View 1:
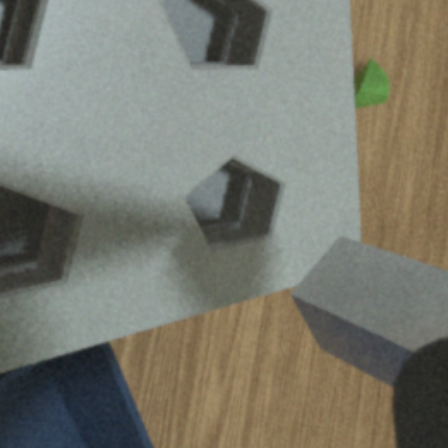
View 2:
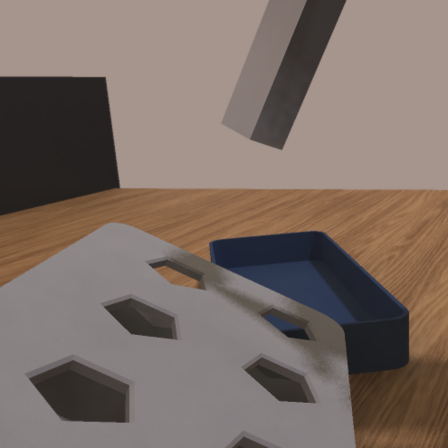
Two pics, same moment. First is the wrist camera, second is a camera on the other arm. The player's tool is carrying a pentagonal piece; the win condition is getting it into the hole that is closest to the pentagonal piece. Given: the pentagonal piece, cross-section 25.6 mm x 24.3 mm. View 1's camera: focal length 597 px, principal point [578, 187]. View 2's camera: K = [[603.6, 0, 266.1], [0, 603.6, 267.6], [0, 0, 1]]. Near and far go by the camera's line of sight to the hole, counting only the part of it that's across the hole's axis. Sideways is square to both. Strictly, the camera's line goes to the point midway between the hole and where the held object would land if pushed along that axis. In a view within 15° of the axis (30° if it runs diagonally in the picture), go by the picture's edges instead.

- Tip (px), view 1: [346, 291]
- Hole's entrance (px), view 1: [238, 205]
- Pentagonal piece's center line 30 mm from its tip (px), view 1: [434, 328]
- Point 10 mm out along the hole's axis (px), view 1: [254, 211]
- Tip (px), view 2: [252, 135]
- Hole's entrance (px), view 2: [179, 272]
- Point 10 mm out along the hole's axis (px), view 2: [189, 251]
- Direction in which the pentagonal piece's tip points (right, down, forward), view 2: [-0.39, 0.87, 0.30]
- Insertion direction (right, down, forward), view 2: [-0.41, 0.87, 0.28]
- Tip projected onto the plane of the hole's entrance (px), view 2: [193, 271]
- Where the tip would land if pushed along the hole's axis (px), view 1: [225, 233]
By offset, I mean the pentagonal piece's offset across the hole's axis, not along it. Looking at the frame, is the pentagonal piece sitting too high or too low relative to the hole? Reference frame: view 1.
Too low
